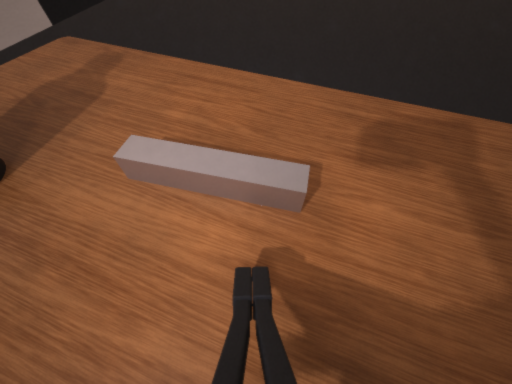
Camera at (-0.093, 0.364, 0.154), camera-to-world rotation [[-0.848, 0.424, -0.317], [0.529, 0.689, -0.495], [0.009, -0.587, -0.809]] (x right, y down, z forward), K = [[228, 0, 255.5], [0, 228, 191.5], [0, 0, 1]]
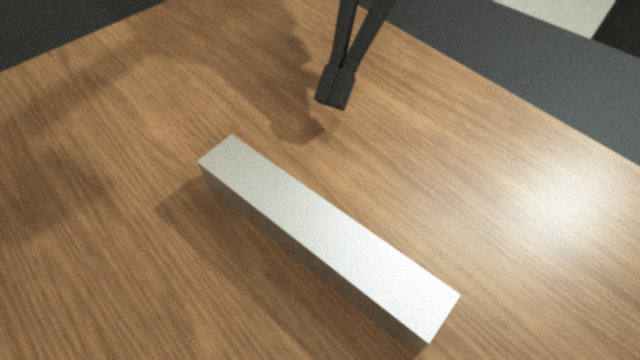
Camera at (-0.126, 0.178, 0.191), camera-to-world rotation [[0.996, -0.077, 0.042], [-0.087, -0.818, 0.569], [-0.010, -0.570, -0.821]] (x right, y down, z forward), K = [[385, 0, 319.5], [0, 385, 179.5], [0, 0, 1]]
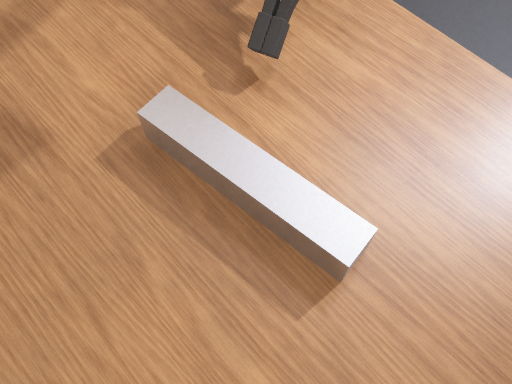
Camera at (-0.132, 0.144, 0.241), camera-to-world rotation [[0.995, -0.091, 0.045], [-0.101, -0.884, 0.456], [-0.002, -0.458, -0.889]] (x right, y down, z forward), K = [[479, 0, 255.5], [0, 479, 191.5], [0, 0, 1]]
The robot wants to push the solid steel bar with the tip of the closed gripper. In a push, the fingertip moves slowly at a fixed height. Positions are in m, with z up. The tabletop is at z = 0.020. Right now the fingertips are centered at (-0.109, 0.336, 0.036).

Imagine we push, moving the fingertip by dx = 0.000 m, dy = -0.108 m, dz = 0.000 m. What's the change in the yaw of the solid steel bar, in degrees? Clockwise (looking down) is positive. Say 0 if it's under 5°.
19

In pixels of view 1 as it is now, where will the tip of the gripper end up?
(174, 149)

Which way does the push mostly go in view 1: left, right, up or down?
up
